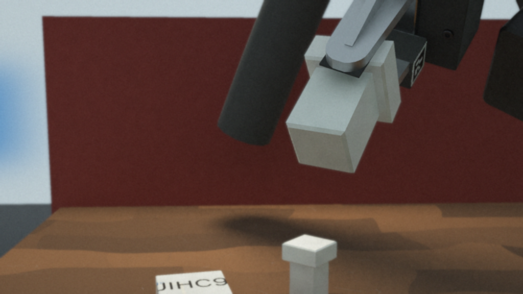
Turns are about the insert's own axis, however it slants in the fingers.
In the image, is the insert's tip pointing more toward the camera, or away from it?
toward
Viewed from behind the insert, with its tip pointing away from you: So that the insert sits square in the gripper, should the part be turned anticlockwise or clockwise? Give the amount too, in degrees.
anticlockwise, 9 deg
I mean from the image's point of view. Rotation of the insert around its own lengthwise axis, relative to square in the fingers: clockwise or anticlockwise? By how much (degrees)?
anticlockwise, 9 deg
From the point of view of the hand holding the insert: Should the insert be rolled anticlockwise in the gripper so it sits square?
yes
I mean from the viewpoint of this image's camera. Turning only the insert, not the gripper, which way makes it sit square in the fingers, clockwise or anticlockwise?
clockwise
